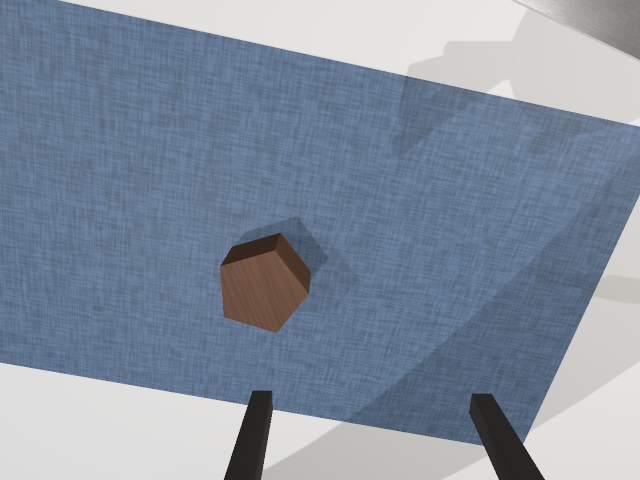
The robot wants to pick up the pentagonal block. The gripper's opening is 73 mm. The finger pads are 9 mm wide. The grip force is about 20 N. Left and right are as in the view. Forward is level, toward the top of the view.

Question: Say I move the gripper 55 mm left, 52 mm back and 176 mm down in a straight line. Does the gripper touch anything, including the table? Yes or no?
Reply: Yes
